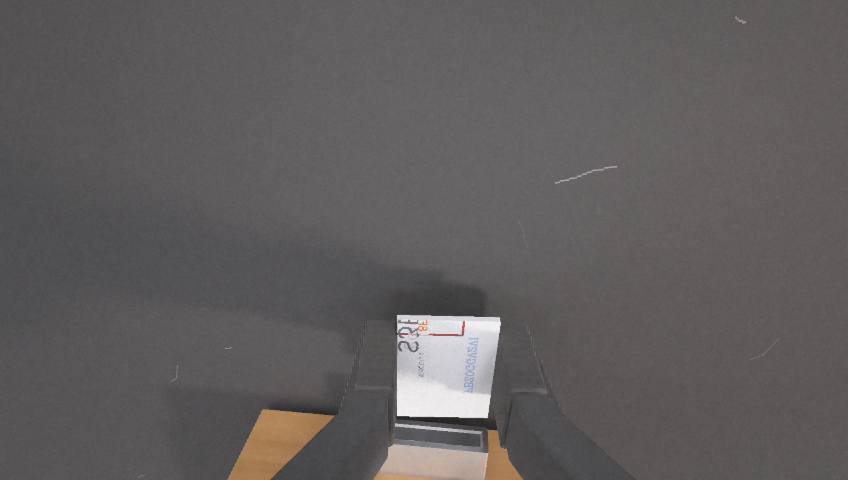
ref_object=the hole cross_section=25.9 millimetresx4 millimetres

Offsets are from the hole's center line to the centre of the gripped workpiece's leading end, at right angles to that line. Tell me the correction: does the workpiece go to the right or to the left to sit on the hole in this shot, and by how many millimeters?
To the left, 1.9 millimeters
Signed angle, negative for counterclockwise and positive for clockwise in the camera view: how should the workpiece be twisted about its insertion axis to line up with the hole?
5°
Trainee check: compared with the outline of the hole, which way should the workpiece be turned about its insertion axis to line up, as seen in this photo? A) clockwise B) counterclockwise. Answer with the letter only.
A
